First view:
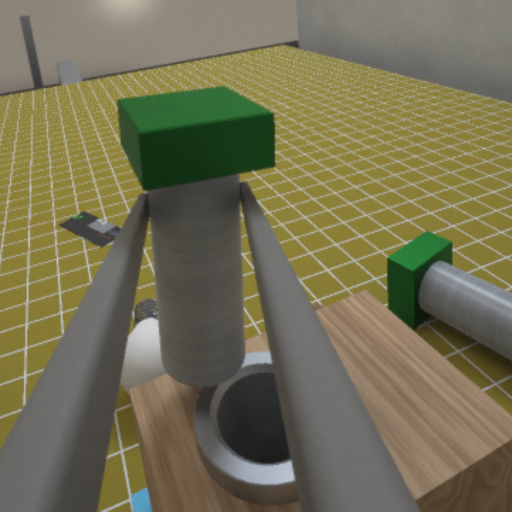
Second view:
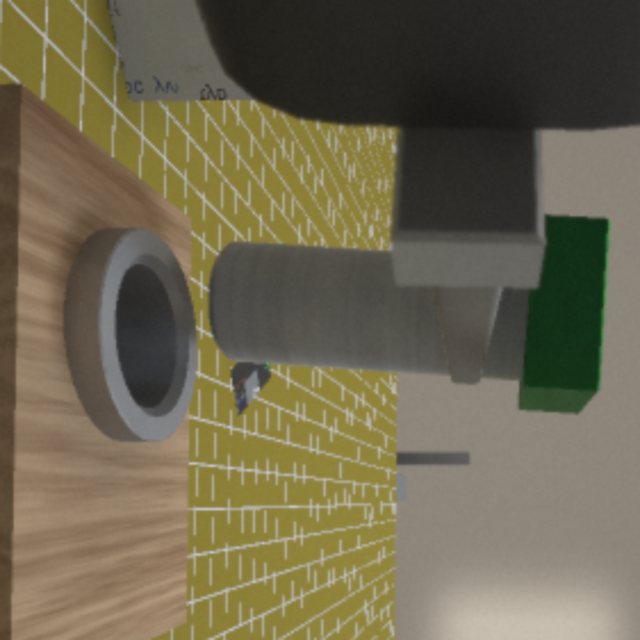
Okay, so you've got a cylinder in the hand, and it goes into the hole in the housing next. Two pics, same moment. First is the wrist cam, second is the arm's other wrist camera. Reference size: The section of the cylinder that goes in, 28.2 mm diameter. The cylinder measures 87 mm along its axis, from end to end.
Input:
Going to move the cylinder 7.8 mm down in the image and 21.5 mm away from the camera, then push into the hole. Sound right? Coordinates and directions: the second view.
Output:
No. That move goes the wrong way. Tilt the cylinder's back end 4° up in the image, pivoting on its tip. Shift the cylinder 7.8 mm down in the image and 21.5 mm toward the camera. Then slide it straight in.

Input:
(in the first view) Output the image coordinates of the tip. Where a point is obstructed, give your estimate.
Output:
[203, 356]

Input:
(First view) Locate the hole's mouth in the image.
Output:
[264, 408]

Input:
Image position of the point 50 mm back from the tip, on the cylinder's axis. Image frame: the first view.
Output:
[195, 220]

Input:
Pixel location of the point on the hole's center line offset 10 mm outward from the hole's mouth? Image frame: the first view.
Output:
[262, 382]

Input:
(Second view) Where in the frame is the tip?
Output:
[227, 301]

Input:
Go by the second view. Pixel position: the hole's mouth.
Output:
[155, 337]

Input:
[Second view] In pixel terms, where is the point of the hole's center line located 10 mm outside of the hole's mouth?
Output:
[202, 336]

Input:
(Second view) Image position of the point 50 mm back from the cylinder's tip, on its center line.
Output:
[436, 315]

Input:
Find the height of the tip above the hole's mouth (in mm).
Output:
8.2 mm

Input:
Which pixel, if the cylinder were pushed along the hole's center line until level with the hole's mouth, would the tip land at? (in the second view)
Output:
[193, 301]

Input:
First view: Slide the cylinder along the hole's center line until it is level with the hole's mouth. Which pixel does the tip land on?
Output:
[206, 376]
